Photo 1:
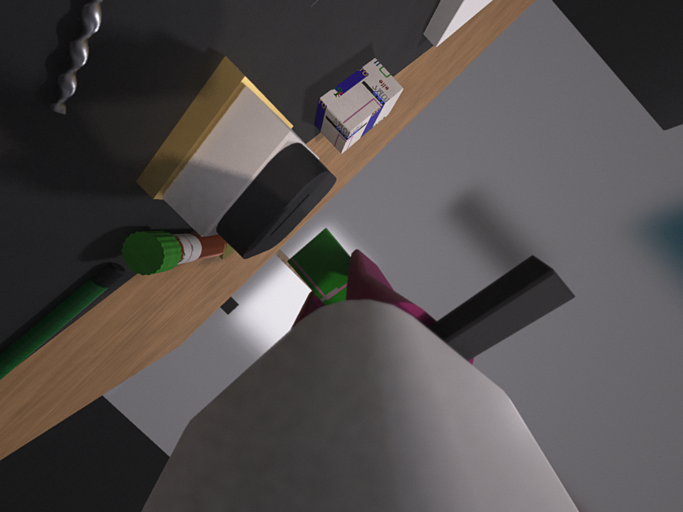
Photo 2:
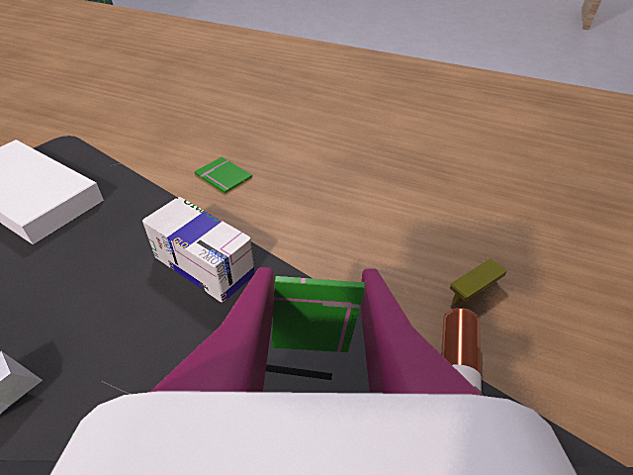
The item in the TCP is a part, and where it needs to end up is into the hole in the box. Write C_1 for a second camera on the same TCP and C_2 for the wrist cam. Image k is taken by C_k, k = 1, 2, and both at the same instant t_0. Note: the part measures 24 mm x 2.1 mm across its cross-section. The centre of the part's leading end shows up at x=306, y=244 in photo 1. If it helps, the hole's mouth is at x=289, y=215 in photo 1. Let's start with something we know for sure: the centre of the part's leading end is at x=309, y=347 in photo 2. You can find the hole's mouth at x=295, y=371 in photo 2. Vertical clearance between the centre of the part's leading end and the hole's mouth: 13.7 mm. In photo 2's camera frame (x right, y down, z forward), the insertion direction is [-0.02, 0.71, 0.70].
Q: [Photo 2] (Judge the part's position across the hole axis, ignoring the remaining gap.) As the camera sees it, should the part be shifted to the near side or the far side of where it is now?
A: the near side

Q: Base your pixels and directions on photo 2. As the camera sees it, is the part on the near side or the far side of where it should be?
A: the far side

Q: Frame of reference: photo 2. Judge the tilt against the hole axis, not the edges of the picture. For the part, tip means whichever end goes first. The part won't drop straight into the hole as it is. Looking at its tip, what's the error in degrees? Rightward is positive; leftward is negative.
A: -5°

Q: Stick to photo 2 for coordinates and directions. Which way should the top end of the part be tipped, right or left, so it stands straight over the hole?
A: It should be tipped left.

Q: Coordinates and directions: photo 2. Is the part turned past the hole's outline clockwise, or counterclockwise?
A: counterclockwise

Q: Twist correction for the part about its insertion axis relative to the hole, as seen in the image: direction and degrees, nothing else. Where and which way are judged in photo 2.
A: clockwise 8°
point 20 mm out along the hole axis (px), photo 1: x=322, y=248
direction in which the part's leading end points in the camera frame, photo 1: [-0.64, -0.76, -0.09]
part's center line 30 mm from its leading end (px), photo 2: x=319, y=286
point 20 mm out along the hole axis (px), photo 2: x=294, y=338
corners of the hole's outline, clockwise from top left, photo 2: x=260, y=363, x=332, y=373, x=331, y=380, x=259, y=370
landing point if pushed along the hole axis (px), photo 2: x=309, y=369
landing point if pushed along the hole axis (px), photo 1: x=283, y=222
